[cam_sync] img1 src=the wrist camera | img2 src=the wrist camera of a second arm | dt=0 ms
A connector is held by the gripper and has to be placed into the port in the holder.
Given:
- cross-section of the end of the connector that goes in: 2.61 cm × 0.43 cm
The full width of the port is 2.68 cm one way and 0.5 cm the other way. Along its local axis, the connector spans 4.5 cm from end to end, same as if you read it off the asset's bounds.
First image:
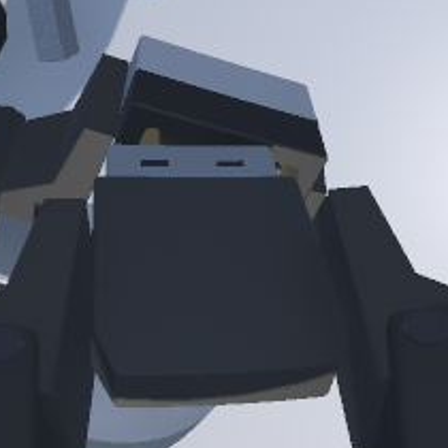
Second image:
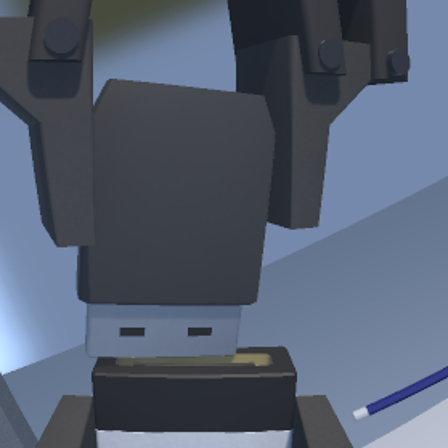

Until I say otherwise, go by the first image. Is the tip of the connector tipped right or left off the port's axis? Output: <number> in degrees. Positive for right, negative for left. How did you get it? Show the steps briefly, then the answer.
Tip at (188, 155)
30 mm back along its center line: (210, 296)
If it were straight, that would be at (189, 292)
The difference has a component of 20.8 px right
At about 8.02 px/mm, that's 20.8 / 8.02 = 2.6 mm
Its tail end leans asin(2.6 / 30) = 5° that way, so its tip points left
Final answer: -5
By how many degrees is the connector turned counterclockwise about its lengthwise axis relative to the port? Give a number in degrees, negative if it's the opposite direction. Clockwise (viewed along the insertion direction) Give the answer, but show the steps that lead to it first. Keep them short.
Across its tip, its midline runs from (106, 153) to (269, 155)
Matched to the port, that would run from (109, 136) to (263, 171)
So it's rolled about 15° counterclockwise
Final answer: +15
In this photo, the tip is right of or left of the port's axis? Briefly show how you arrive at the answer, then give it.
Tip at (188, 155), port at (220, 160)
Gap along the axis ≈ 1.3 mm
Pushed straight in, it lands at (188, 150)
Its miss has a component of 31.8 px left
Scale that way ≈ 6.21 px/mm
Offset = 31.8 / 6.21 = 5.1 mm
Final answer: left
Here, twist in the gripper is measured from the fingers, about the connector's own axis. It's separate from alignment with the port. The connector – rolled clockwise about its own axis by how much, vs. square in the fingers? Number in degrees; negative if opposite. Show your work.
Across its tip, its midline runs from (106, 153) to (269, 155)
Square in the fingers, that would run from (106, 161) to (269, 147)
So it's rolled about 7° clockwise
Final answer: +7
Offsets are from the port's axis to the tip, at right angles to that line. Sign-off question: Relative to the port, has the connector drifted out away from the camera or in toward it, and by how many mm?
In toward the camera, 2.3 mm
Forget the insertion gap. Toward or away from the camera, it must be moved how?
Away from the camera
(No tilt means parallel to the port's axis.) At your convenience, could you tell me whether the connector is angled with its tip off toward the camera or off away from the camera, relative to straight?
Toward
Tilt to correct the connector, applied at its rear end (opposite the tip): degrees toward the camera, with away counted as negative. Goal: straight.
2°
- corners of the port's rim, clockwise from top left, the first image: (146, 126), (302, 169), (290, 191), (137, 150)
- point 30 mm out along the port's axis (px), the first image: (230, 294)
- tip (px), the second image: (161, 352)
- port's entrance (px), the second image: (194, 360)
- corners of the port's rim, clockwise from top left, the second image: (118, 353), (270, 353), (274, 365), (114, 365)
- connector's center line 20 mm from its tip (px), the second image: (171, 240)
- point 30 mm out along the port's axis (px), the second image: (194, 187)
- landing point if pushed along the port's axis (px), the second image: (161, 359)
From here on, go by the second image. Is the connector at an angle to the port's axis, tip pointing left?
yes
